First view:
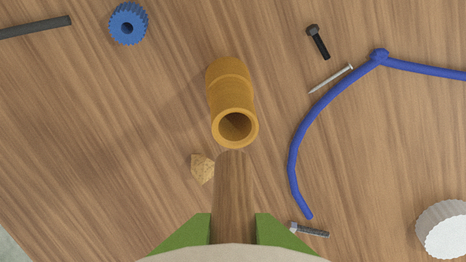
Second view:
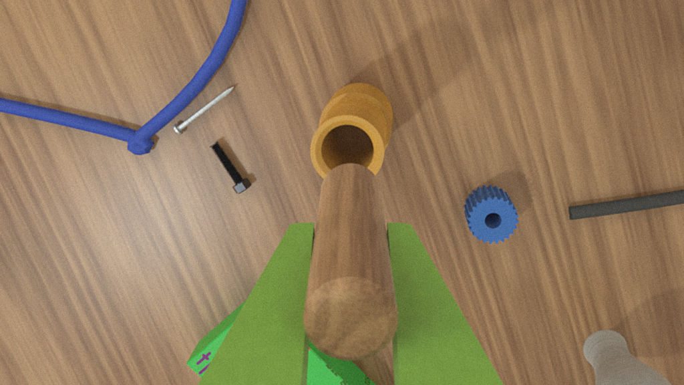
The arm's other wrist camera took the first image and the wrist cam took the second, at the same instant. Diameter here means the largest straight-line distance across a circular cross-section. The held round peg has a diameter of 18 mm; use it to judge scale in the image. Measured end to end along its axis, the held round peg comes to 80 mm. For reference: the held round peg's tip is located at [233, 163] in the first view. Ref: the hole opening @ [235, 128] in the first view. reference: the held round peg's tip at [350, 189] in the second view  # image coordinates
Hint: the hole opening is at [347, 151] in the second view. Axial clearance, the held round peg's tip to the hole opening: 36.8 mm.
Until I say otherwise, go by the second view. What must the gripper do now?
Tilt the held round peg's tail end 4° to the left, pivoting on its tip. Shift the held round peg 4 mm to the left and 3 mm toward the top of the picture. Then slide it straight in.
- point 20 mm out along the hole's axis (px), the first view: [238, 148]
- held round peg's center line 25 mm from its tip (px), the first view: [233, 195]
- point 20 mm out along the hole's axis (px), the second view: [342, 166]
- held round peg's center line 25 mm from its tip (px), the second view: [350, 219]
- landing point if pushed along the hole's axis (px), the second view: [358, 159]
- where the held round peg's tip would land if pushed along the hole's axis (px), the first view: [227, 124]
